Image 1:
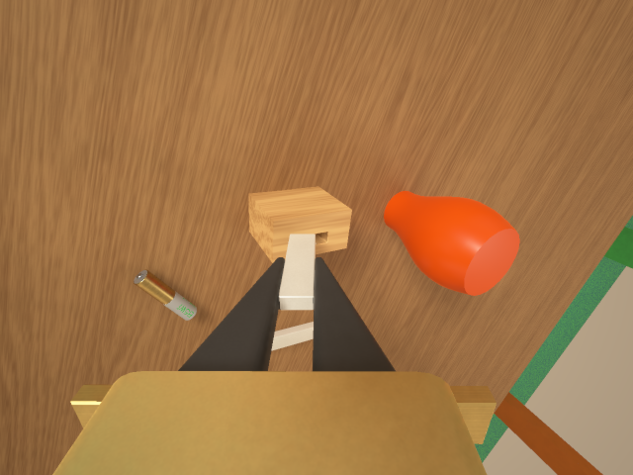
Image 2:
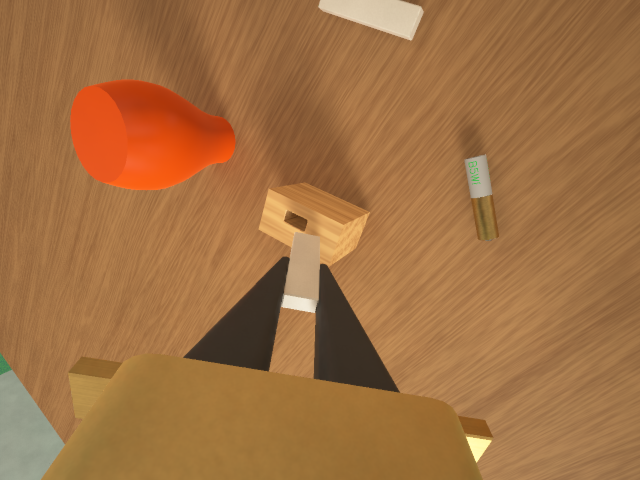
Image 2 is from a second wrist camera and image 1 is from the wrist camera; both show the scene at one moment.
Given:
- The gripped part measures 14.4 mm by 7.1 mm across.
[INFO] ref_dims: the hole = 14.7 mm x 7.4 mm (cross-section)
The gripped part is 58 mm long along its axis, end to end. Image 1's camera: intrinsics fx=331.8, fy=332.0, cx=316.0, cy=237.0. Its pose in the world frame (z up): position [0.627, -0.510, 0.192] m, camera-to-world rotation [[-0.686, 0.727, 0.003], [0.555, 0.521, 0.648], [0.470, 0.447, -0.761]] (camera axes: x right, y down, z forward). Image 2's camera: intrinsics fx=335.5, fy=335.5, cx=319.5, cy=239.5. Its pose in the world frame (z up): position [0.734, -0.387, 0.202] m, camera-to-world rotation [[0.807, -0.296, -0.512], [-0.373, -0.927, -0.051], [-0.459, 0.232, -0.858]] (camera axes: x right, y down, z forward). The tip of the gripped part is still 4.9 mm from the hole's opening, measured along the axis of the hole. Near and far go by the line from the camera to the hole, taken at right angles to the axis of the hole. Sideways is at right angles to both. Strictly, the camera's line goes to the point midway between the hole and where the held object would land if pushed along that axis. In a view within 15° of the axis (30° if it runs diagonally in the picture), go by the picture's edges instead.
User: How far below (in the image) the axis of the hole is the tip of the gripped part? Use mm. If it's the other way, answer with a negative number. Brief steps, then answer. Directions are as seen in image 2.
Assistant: Leading end at [306, 239], hole at [295, 220]
Gap along the axis ≈ 4.9 mm
Pushed straight in, it lands at [310, 237]
Its miss has a component of 21.2 px down in the image
Scale that way ≈ 1.77 px/mm
Offset = 21.2 / 1.77 = 12.0 mm
Answer: 12.0
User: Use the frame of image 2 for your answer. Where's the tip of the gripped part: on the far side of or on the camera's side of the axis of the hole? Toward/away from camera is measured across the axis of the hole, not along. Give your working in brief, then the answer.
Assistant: Image 2: leading end at [306, 239], hole at [295, 220]
Image 1: leading end at [302, 239], hole at [317, 239]
Let g be the gap along the axis, d the offset away from image 2's camera, and s the offset downward in image 2
s ≈ 12.0 mm
In image 2 it looks -2.4 mm out along the axis: 0.55 g + 0.83 d - 0.05 s = -2.4
In image 1 it looks 5.6 mm across the axis (down is positive): -1.0 d + 0.01 s = 5.6
Solving: g = 5.0 mm, d = -5.5 mm
Answer: Camera's side
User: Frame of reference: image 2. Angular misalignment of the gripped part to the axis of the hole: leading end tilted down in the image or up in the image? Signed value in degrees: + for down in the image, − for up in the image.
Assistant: -21
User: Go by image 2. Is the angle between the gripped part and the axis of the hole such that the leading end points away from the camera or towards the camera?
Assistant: Away
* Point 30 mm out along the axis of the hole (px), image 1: [344, 265]
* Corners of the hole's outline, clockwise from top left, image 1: [306, 235], [328, 232], [327, 242], [305, 246]
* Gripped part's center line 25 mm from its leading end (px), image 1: [300, 262]
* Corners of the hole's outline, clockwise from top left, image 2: [286, 209], [307, 220], [304, 232], [283, 221]
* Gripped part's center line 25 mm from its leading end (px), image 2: [304, 262]
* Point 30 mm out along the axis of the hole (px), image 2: [263, 231]
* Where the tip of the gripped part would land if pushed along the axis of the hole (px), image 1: [299, 235]
